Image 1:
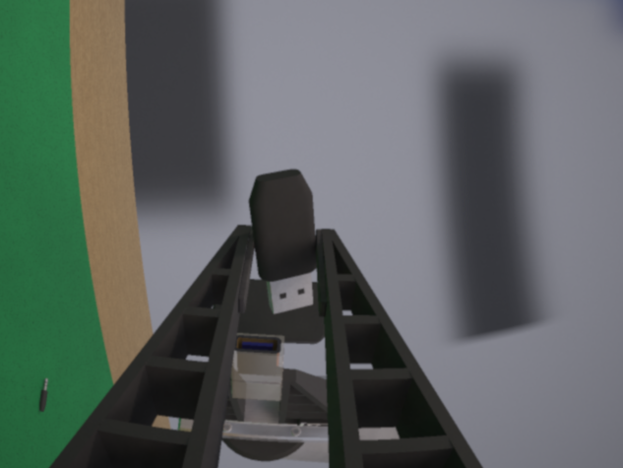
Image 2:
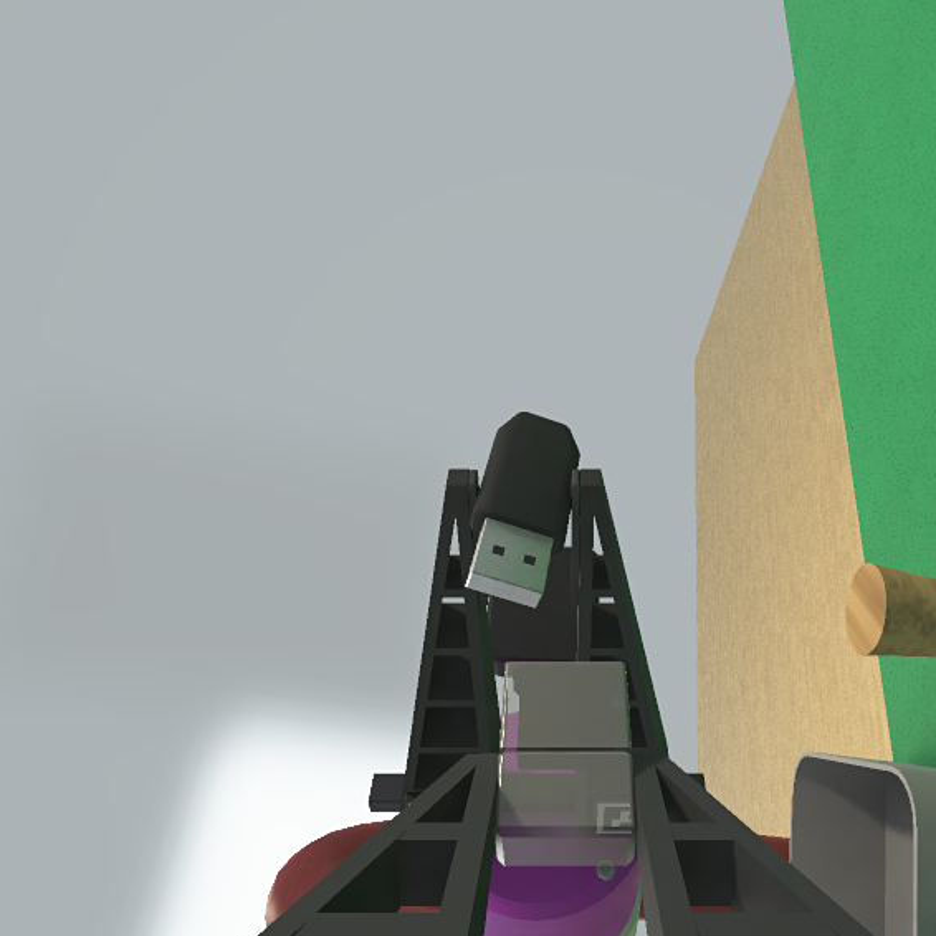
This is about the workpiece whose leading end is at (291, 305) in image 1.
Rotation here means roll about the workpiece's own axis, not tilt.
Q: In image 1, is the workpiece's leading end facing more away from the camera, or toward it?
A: away

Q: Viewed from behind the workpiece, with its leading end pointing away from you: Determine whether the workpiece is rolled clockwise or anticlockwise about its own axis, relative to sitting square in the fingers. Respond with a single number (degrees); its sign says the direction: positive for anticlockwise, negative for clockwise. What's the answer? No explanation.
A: 18
